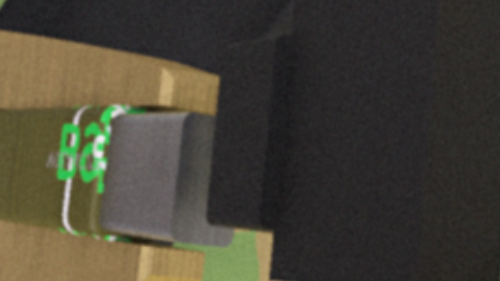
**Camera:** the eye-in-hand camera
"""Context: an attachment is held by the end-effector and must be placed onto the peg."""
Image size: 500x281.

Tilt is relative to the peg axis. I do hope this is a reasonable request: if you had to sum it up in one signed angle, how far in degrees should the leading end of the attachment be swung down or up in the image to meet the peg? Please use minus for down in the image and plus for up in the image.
+3°
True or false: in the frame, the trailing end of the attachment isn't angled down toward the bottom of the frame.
True
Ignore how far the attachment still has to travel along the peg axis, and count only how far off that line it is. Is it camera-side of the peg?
No.
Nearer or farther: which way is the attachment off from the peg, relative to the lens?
Farther
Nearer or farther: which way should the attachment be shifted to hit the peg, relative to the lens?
Nearer
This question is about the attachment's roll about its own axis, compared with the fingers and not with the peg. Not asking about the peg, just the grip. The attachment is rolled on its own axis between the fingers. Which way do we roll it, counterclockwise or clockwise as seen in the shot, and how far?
Counterclockwise, 8°
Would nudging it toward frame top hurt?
Yes
